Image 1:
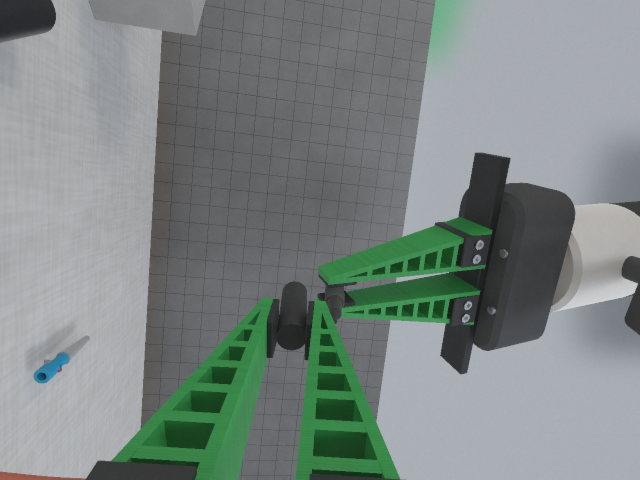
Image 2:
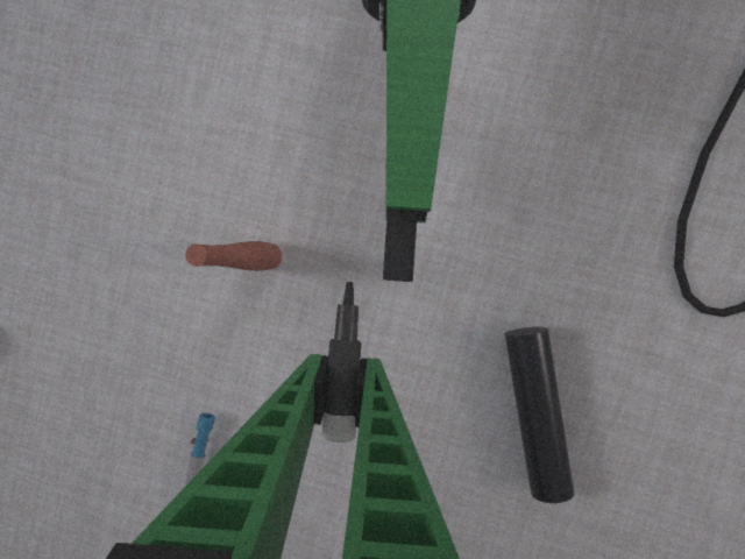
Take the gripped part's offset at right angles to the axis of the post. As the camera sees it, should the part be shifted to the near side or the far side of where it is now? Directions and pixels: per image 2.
the near side

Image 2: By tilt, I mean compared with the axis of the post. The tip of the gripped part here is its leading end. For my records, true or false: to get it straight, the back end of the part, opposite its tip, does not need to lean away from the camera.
False

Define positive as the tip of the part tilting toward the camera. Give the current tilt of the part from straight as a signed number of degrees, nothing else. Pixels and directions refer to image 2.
-4

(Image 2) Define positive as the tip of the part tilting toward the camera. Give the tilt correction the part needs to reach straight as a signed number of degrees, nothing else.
4

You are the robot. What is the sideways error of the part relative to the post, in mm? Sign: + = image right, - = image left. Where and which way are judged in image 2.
+14.9 mm

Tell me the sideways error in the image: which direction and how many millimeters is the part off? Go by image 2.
Right, 14.9 mm
